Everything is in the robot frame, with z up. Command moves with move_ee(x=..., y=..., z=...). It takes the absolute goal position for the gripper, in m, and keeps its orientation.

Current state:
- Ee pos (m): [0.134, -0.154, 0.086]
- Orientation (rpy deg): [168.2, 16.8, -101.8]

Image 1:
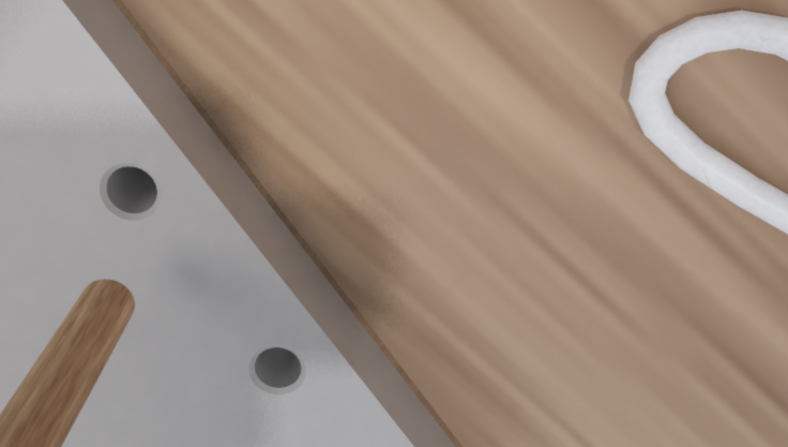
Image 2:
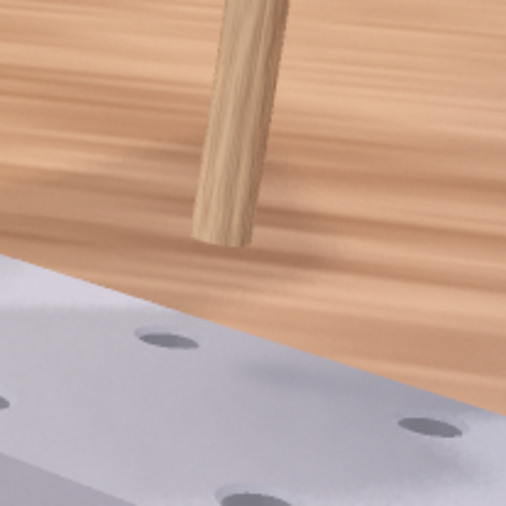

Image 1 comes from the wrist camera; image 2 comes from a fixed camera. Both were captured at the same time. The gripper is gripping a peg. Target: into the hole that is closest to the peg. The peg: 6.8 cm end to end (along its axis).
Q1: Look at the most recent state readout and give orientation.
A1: [168.2, 16.8, -101.8]
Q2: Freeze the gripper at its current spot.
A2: move_ee(x=0.134, y=-0.154, z=0.086)
